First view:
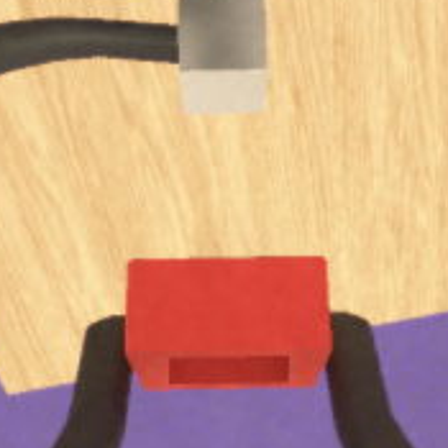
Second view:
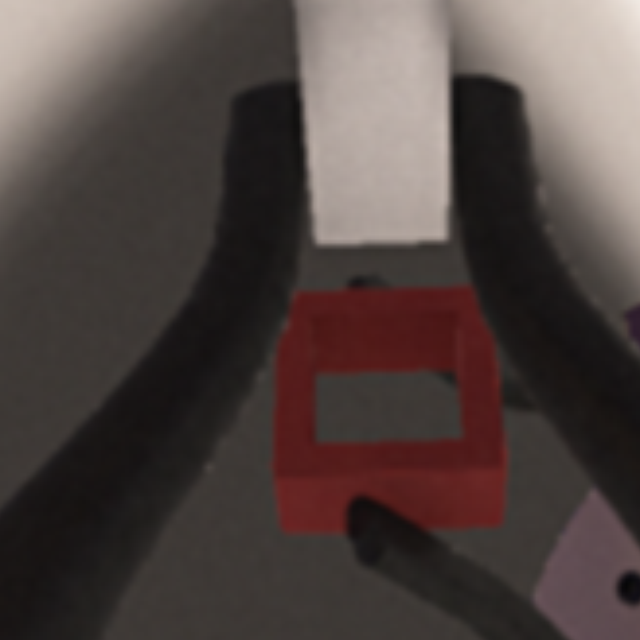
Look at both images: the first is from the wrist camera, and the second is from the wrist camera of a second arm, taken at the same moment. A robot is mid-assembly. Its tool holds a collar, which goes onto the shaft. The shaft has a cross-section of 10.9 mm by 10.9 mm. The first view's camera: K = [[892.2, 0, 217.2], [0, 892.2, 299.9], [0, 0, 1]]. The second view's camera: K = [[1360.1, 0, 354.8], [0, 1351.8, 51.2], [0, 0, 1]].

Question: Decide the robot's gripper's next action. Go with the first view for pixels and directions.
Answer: It's lined up and straight, so guide it straight on.
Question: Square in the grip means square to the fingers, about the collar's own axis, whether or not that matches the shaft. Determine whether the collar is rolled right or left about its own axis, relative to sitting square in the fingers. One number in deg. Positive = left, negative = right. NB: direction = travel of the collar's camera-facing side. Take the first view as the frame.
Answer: 0
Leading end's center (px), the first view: x=227, y=286
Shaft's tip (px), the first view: x=223, y=92
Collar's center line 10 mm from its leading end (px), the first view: x=228, y=368
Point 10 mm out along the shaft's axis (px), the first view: x=224, y=164
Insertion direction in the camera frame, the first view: [-0.01, -0.96, 0.28]
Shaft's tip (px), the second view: x=379, y=194
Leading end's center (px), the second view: x=386, y=373
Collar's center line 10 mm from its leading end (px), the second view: x=388, y=431
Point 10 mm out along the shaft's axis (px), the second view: x=382, y=269
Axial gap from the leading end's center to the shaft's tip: 26 mm
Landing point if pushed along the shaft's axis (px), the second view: x=379, y=194
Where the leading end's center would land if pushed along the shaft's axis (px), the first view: x=223, y=92
